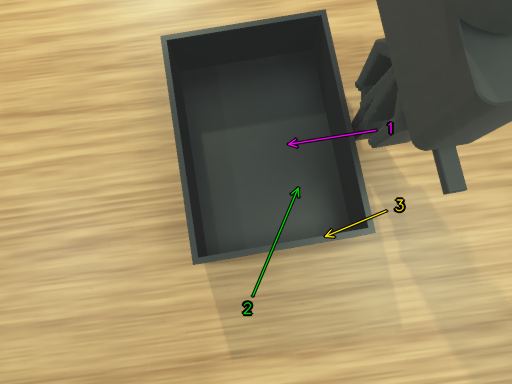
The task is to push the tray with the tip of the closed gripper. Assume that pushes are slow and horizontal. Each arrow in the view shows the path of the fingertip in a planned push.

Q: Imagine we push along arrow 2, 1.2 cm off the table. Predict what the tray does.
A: It slides, and turns counterclockwise by about 10° (seen from above).

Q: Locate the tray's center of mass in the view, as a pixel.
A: (262, 143)
